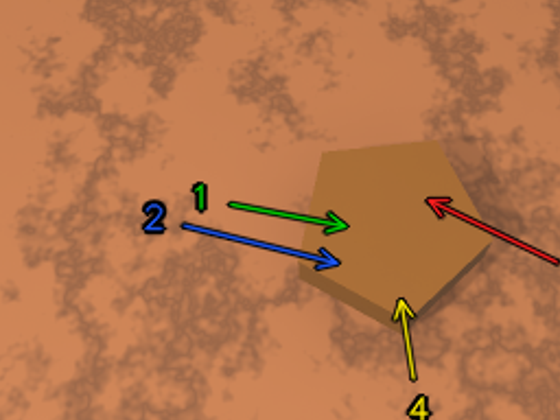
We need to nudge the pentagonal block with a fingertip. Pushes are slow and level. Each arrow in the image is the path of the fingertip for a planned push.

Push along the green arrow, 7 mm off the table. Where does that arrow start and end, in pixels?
From (230, 204) to (345, 226)

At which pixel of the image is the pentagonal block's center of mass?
(389, 230)

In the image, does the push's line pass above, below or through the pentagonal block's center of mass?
Through it

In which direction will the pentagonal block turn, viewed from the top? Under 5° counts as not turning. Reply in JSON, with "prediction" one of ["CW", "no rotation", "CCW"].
{"prediction": "no rotation"}
